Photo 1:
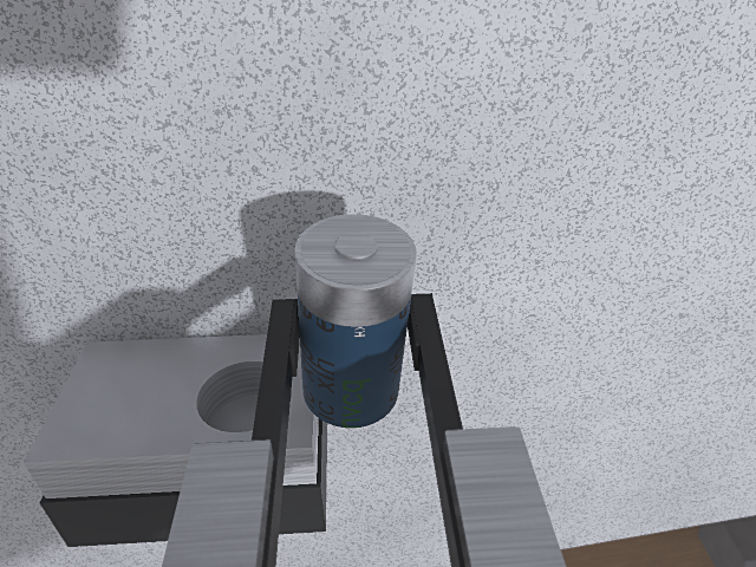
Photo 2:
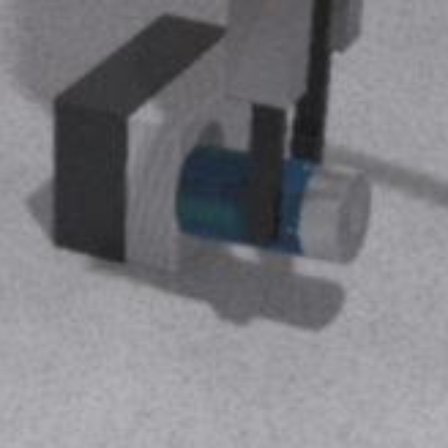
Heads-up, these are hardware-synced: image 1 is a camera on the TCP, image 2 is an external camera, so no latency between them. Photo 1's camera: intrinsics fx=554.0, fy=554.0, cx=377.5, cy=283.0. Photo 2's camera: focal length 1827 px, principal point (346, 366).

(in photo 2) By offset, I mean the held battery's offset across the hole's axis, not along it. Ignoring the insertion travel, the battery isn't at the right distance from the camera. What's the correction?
Move it farther from the camera.
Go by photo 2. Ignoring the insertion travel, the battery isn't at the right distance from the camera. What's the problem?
It's too close to the camera.
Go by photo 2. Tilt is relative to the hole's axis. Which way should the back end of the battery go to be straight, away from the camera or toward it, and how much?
Away from the camera, 5 degrees.
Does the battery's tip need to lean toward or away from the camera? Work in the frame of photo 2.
It needs to lean toward the camera.
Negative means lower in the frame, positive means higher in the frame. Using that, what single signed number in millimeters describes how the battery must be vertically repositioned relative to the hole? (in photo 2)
+9.4 mm
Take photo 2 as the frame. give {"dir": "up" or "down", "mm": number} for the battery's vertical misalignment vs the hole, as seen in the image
{"dir": "down", "mm": 9.4}
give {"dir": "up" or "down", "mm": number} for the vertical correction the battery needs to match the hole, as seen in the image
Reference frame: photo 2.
{"dir": "up", "mm": 9.4}
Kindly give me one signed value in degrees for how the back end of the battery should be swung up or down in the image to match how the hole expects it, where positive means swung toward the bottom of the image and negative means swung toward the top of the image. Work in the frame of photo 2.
+3°
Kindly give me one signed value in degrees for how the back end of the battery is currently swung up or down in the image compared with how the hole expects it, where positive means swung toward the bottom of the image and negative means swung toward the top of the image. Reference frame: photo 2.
-3°
